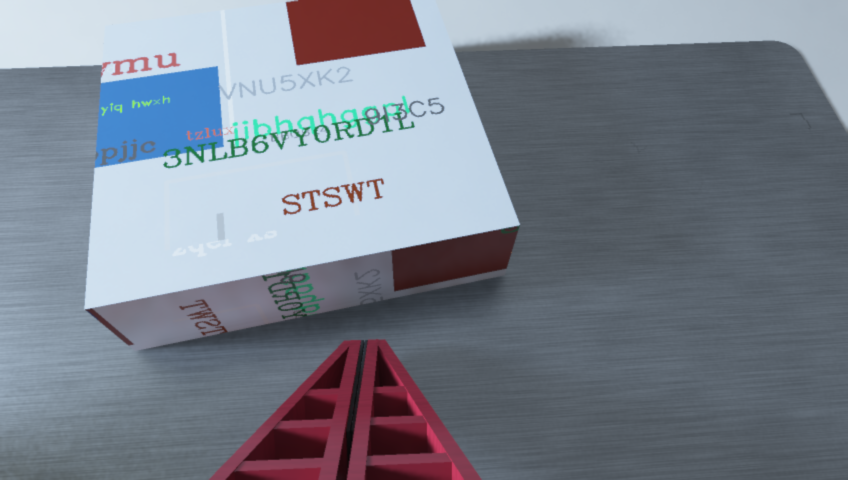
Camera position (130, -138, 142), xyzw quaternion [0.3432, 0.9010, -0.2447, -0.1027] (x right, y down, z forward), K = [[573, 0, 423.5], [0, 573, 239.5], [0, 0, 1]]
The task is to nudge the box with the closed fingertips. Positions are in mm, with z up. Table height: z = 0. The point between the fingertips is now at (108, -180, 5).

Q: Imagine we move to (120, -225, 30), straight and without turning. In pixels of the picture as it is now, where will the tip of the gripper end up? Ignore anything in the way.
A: (193, 219)

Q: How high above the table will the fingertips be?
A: 30 mm

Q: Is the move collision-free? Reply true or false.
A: false
